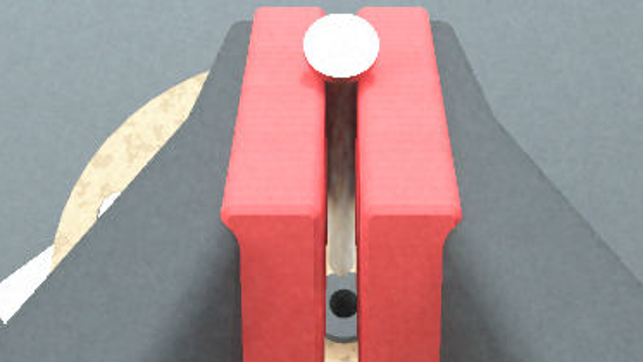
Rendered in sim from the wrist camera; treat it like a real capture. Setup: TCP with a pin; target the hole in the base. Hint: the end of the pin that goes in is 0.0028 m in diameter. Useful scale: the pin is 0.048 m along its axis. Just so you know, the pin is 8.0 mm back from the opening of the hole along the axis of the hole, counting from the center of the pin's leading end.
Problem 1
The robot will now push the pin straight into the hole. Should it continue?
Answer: Yes. It's lined up and straight, so guide it straight in.
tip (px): (341, 277)
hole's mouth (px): (344, 303)
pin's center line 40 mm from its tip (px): (341, 96)
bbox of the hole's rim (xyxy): [329, 289, 359, 318]
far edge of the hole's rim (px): (344, 289)
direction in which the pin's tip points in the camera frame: [0.00, 0.62, 0.78]
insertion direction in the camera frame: [0.00, 0.63, 0.78]
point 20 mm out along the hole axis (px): (344, 230)
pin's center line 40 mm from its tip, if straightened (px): (341, 94)
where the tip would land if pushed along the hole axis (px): (341, 304)
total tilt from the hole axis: 0°
